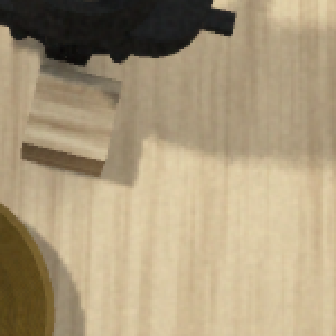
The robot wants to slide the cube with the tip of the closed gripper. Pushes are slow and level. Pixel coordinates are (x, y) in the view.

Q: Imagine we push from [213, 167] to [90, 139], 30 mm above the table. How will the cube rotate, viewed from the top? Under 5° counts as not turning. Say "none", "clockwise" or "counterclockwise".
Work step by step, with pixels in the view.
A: In the view, it goes mostly left.
The center of mass is at [70, 121]. Projected to the push's height, it's at [72, 115].
The push's line passes below the center of mass.
Pushing left, below the center of mass, turns it clockwise.
Answer: clockwise
